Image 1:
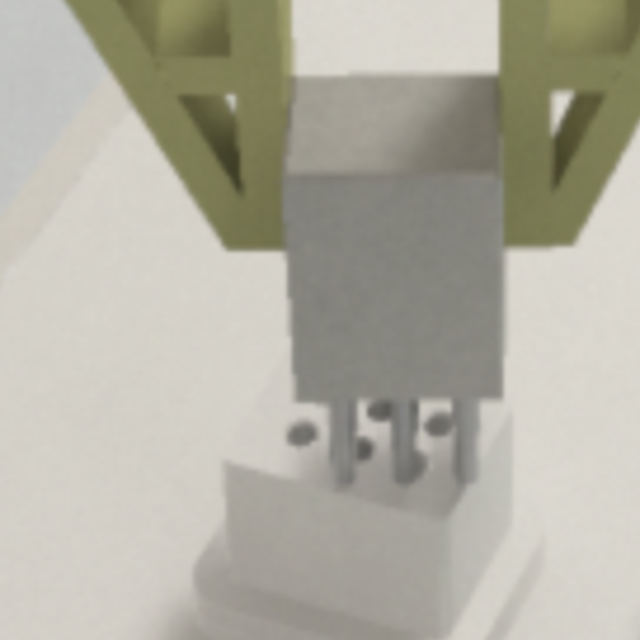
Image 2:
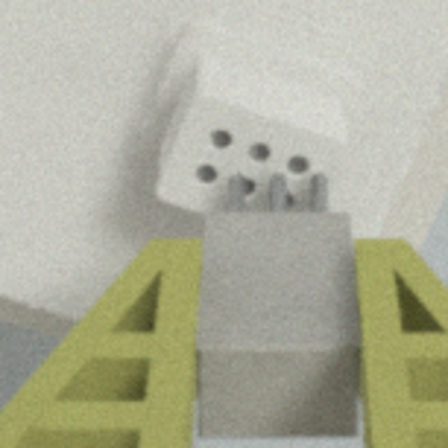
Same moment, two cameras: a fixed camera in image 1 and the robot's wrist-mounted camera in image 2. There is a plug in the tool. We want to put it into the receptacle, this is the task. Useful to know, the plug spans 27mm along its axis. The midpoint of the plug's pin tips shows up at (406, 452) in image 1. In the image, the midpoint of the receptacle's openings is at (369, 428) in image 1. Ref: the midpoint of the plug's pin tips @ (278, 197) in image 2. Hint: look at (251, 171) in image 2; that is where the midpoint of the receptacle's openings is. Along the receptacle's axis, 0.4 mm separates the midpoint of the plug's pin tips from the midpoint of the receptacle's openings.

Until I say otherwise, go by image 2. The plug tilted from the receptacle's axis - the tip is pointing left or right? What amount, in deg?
Right, 1.2°
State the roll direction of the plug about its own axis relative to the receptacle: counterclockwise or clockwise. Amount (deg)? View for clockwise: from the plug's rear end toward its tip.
Counterclockwise, 20.9°
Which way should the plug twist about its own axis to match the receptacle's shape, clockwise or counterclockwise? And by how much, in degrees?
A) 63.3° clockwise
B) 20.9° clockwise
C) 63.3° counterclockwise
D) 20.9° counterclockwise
B
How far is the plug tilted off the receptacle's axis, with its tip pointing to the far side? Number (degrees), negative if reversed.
-4.4
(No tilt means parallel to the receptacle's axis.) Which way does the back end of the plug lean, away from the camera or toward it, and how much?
Away from the camera, 4.4 degrees.
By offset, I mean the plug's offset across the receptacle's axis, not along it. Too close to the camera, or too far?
Too far.
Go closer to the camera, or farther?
Closer.
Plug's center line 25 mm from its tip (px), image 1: (393, 143)
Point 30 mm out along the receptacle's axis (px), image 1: (364, 25)
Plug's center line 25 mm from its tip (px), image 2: (278, 380)
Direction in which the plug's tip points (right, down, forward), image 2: [0.00, -0.37, 0.93]
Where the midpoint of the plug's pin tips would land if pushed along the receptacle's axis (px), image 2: (278, 195)
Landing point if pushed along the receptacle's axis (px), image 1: (406, 457)
